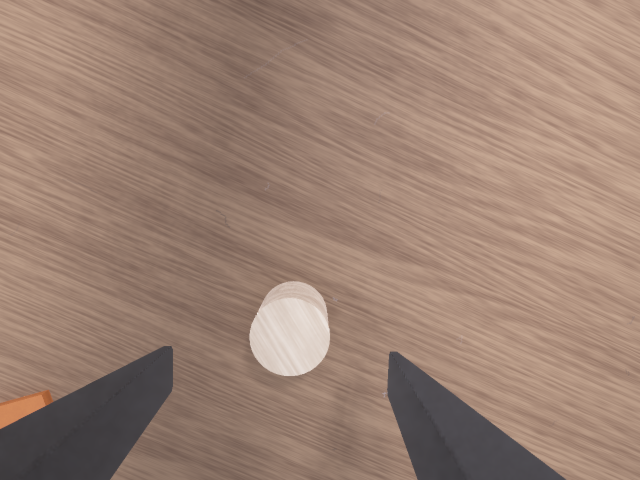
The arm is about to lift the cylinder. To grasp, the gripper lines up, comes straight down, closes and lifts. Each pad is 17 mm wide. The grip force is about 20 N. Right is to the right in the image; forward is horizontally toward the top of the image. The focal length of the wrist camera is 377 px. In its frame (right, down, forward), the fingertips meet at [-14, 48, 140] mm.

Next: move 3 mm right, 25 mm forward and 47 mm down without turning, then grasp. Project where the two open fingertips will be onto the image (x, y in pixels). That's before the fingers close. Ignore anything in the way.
[213, 277] and [376, 281]

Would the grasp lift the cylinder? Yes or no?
No

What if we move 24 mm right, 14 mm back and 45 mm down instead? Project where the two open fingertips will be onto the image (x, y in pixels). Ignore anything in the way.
[256, 353] and [416, 357]

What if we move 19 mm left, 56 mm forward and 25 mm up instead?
[70, 219] and [345, 228]
